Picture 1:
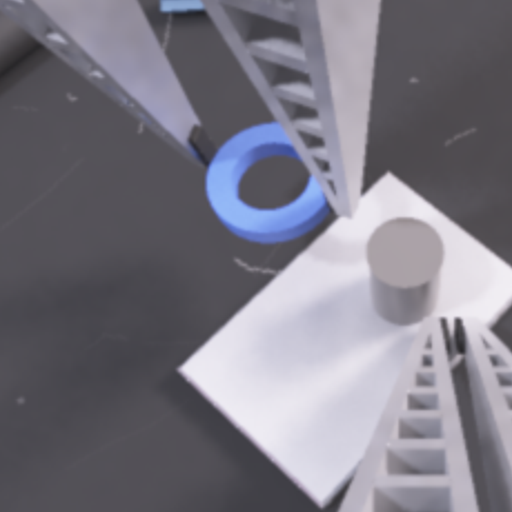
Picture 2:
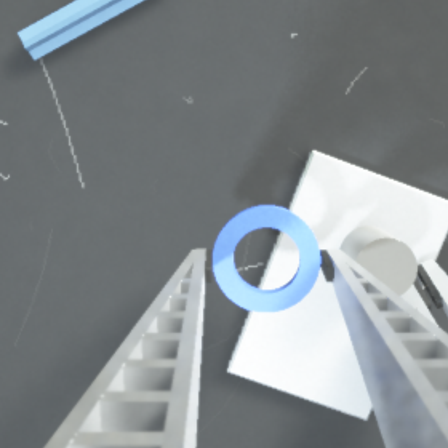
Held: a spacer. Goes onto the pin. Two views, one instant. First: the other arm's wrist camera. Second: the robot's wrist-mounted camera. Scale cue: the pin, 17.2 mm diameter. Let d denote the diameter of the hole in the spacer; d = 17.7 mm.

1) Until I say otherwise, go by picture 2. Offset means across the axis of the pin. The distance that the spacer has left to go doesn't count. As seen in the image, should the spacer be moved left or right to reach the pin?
Right
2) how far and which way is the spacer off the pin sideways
33 mm left
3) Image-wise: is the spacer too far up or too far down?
Too far up
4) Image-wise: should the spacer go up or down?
Down
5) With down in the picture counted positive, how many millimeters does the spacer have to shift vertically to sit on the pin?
3 mm
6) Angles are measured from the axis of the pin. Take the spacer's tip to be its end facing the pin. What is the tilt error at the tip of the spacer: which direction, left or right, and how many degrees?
Right, 4°
